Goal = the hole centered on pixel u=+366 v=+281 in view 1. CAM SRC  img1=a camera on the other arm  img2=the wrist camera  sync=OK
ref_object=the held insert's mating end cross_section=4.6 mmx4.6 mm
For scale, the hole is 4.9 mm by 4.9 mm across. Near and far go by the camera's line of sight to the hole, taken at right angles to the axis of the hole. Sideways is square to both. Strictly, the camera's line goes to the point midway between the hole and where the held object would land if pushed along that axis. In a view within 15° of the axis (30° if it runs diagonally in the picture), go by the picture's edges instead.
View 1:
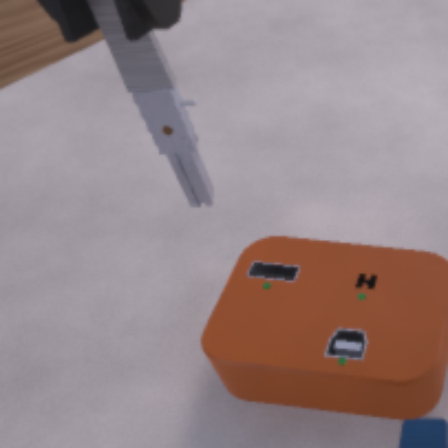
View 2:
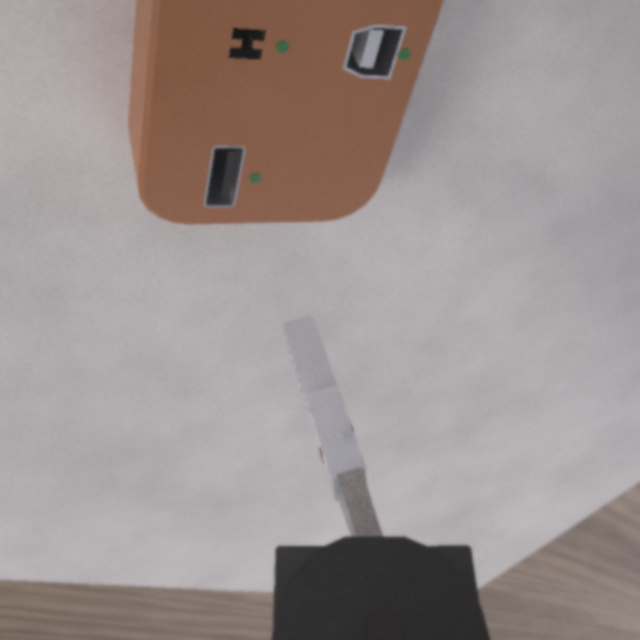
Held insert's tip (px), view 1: (204, 201)
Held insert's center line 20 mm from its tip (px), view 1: (166, 117)
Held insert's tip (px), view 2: (298, 326)
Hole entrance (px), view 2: (247, 44)
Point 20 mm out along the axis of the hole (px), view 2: (279, 124)
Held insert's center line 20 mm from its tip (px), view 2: (336, 443)
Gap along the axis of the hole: 28 mm
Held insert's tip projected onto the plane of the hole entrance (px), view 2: (257, 203)
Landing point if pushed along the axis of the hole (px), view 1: (243, 288)
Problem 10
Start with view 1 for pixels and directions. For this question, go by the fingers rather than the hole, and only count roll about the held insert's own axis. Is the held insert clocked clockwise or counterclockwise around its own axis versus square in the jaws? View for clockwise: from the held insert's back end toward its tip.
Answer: Counterclockwise
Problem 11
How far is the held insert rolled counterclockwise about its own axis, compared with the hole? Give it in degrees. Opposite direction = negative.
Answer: 17
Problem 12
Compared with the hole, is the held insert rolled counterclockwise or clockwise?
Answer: Counterclockwise
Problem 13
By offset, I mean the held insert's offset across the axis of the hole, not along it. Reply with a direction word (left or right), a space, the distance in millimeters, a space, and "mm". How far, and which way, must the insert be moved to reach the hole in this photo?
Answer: right 30 mm
